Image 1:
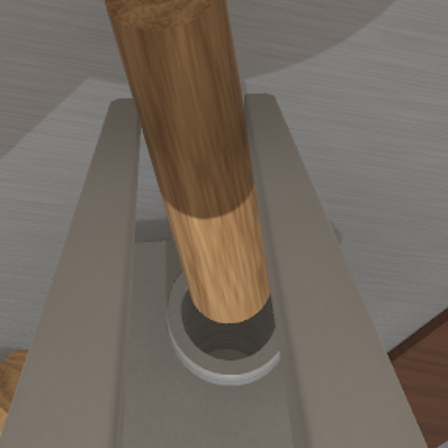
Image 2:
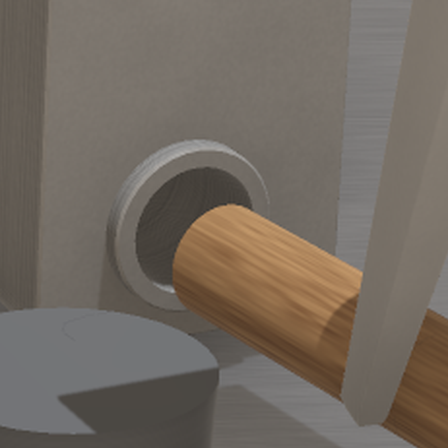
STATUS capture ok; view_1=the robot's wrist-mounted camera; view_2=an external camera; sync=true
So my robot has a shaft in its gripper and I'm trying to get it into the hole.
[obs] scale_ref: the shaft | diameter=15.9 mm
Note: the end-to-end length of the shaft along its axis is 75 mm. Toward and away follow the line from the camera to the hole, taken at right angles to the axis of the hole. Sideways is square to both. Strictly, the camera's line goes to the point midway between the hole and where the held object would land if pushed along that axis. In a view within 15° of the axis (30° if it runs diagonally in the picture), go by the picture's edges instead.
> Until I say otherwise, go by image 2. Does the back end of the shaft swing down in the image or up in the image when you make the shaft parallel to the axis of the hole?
Down
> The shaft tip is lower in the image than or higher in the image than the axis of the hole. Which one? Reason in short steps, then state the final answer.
Leading end at (219, 259), hole at (194, 230)
Gap along the axis ≈ 8.0 mm
Pushed straight in, it lands at (192, 239)
Its miss has a component of 8.5 px down in the image
Scale that way ≈ 7.24 px/mm
Offset = 8.5 / 7.24 = 1.2 mm
So: Lower
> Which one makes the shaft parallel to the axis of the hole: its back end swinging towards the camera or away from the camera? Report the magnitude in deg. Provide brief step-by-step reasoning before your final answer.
If it were straight, the shaft would be seen about 36° from end-on
It's seen about 42° from end-on
Its back end leans 42 - 36 = 6° away from the camera, so its leading end points towards the camera
So: Towards, 6 degrees
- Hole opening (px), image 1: (229, 308)
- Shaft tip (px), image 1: (230, 279)
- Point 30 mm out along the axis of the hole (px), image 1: (231, 218)
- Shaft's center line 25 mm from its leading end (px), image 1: (212, 203)
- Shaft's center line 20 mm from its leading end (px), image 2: (307, 310)
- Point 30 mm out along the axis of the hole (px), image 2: (299, 309)
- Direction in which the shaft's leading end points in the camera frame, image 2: [-0.62, -0.21, 0.76]
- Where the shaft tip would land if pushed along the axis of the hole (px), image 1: (229, 301)
